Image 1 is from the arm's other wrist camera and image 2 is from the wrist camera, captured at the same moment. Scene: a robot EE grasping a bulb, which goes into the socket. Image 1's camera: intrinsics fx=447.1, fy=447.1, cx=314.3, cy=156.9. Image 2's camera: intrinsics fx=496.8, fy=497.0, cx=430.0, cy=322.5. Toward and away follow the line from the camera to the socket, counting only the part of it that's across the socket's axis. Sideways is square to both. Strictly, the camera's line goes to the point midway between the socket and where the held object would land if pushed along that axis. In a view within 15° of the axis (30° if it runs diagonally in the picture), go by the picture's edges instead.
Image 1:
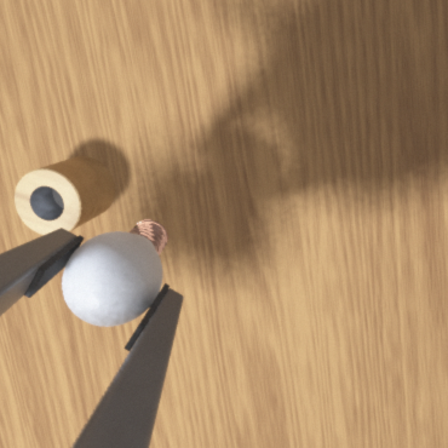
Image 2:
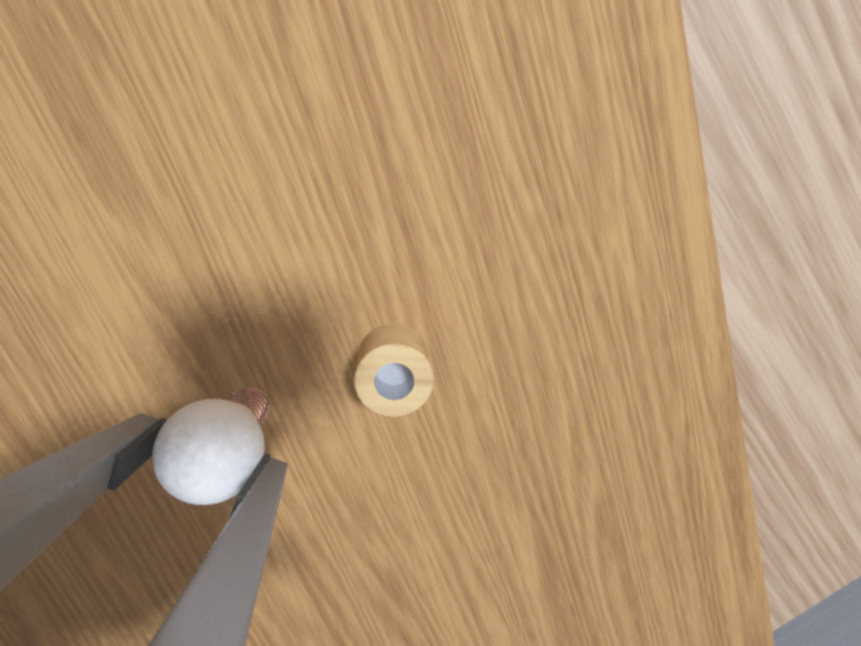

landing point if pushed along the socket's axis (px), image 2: [257, 392]
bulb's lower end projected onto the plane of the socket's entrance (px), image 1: [162, 226]
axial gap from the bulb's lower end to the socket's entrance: 8.7 mm
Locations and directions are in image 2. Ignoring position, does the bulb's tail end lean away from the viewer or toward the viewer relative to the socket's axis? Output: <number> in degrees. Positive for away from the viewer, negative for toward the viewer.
0
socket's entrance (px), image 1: [46, 203]
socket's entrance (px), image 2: [394, 381]
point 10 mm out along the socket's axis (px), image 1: [26, 212]
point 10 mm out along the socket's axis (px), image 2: [395, 395]
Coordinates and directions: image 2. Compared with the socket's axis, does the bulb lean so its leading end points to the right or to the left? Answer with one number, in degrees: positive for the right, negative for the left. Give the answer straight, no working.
+6
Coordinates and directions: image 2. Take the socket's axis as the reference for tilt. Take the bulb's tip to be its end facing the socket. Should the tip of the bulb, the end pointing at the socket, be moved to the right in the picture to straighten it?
No
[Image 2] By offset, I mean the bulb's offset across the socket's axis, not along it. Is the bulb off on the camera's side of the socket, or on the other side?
the other side
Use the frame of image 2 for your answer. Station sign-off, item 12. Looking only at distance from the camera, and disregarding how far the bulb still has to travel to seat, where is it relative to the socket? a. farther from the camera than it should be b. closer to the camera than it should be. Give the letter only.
a
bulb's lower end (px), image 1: [150, 235]
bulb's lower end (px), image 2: [250, 404]
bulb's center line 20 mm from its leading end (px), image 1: [125, 265]
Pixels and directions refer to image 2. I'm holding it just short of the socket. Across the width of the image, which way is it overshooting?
To the left.
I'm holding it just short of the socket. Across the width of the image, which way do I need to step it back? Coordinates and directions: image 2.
To the right.
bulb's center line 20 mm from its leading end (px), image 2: [222, 437]
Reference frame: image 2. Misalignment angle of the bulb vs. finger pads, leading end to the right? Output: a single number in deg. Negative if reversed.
0
